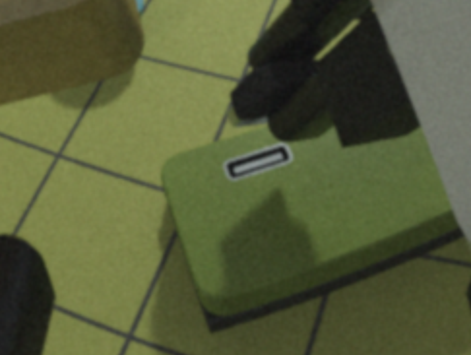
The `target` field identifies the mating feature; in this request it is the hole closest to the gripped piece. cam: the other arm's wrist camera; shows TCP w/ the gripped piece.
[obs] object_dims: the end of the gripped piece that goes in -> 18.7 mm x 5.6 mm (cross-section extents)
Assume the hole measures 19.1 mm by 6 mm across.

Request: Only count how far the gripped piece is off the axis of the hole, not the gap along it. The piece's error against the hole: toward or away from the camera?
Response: Away
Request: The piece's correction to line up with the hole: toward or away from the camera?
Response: Toward
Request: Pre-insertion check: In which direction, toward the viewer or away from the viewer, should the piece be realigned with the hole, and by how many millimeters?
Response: Toward the viewer, 5 mm
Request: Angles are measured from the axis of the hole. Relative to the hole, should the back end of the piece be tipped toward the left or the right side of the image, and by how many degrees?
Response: Toward the left side, 27 degrees
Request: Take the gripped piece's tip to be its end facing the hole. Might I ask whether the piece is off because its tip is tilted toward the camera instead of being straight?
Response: No
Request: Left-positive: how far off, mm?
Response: -1 mm
